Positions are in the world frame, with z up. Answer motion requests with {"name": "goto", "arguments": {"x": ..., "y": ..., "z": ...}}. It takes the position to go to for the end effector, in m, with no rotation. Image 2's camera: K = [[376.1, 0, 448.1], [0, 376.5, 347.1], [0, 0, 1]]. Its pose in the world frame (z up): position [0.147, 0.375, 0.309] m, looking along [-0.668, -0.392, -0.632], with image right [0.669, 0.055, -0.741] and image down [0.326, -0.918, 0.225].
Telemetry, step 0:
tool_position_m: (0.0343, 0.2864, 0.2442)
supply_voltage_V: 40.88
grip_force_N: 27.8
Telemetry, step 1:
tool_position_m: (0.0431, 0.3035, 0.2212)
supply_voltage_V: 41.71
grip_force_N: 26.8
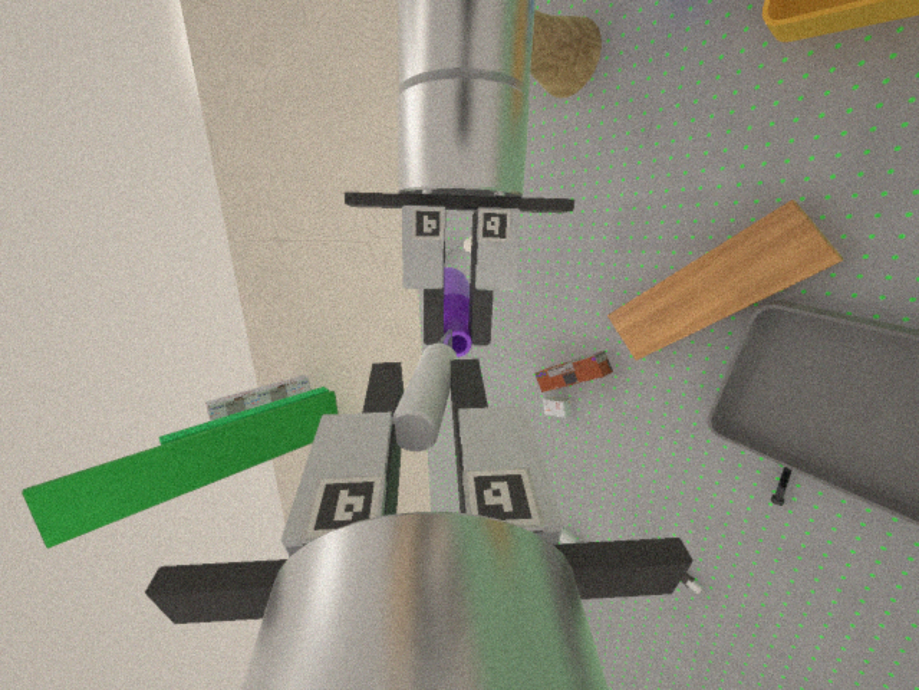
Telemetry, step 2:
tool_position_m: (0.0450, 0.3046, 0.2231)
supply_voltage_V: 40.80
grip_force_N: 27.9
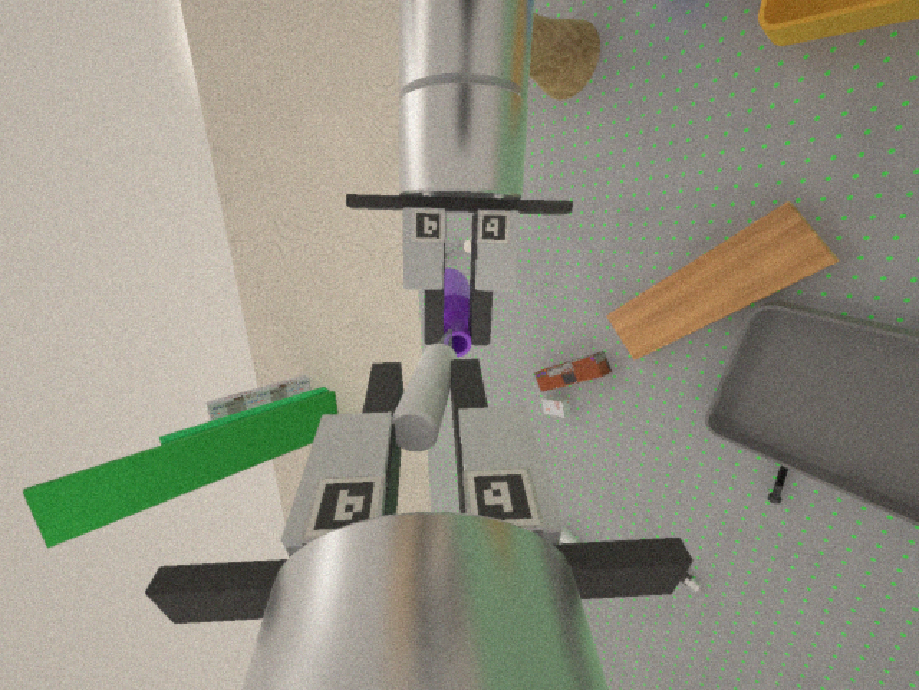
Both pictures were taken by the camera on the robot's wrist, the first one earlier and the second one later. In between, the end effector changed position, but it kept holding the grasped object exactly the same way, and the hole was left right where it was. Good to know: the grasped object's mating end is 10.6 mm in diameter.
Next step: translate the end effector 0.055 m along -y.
{"name": "goto", "arguments": {"x": 0.0450, "y": 0.2496, "z": 0.2231}}
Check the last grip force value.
27.9 N
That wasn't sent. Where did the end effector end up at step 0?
(0.0343, 0.2864, 0.2442)
